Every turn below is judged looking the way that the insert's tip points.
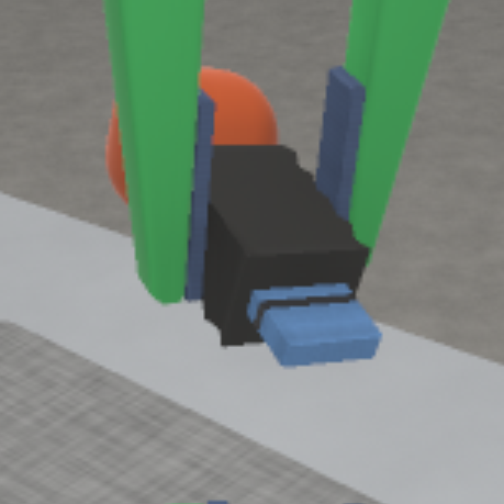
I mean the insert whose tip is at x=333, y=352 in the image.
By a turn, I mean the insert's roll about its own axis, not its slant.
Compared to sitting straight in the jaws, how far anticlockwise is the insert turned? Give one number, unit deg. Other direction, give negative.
6
